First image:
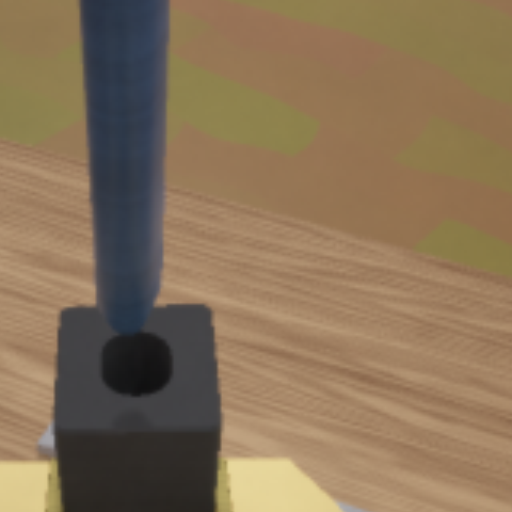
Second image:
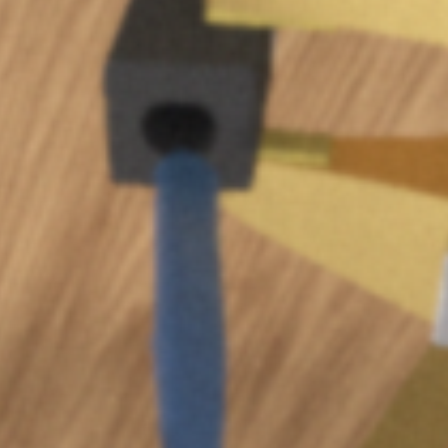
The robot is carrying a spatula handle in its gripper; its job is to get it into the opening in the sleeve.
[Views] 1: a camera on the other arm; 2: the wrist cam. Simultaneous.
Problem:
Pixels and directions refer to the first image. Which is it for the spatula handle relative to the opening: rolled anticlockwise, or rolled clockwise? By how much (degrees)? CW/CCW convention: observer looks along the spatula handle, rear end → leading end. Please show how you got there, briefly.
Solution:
Across its leading end, its midline runs from (113, 313) to (145, 320)
Matched to the opening, that would run from (112, 317) to (146, 316)
So it's rolled about 19° clockwise
Final answer: clockwise, 19 degrees
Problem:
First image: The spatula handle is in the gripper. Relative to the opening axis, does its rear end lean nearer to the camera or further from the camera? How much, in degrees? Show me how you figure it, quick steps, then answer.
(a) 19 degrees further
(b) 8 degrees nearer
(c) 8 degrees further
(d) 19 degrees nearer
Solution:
Leading end at (129, 316)
30 mm back along its center line: (126, 73)
If it were straight, that would be at (123, 48)
The difference has a component of 22.6 px nearer to the camera
At about 5.59 px/mm, that's 22.6 / 5.59 = 4.0 mm
Its rear end leans asin(4.0 / 30) = 8° that way, so its leading end points further from the camera
Final answer: b
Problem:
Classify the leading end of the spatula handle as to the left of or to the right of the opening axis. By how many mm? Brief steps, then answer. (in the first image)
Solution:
Leading end at (129, 316), opening at (136, 362)
Gap along the axis ≈ 8.9 mm
Pushed straight in, it lands at (130, 375)
Its miss has a component of 5.8 px to the left
Scale that way ≈ 8.27 px/mm
Offset = 5.8 / 8.27 = 0.7 mm
Final answer: left, 0.7 mm
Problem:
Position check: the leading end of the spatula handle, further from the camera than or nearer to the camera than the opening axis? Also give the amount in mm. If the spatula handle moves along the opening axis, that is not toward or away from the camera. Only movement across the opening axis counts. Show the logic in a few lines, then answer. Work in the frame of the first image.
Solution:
The first image: leading end at (129, 316), opening at (136, 362)
The second image: leading end at (186, 165), opening at (179, 129)
Let g be the gap along the axis, d the offset away from the first image's camera, and s the offset to the right in the first image
s ≈ -0.7 mm
In the first image it looks 5.1 mm out along the axis: 0.74 g + 0.68 d = 5.1
In the second image it looks 2.3 mm across the axis (right is positive): -0.97 d - 0.26 s = 2.3
Solving: g = 8.9 mm, d = -2.2 mm
Final answer: nearer, 2.2 mm
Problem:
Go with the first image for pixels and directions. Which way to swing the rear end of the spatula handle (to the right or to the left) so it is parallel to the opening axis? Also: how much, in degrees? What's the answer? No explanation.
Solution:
0 degrees
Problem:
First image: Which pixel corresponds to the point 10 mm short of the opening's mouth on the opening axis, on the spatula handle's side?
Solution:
(135, 296)
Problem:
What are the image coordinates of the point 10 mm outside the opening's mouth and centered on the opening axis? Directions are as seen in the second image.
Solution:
(170, 163)
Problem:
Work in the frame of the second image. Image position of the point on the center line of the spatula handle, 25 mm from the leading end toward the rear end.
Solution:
(188, 261)
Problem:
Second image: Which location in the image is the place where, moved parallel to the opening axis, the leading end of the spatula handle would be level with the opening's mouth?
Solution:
(194, 135)
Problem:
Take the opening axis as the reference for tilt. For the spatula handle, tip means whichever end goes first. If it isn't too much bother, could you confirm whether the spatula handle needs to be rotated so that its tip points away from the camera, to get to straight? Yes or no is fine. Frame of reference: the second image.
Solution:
No
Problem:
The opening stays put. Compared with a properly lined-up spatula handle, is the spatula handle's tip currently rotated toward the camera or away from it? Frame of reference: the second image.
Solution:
The tip is rotated 2° away from the camera.
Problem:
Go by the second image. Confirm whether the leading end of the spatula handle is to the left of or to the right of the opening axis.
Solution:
right
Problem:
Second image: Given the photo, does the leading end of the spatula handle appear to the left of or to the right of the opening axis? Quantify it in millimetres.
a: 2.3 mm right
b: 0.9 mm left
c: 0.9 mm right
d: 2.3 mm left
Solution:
a
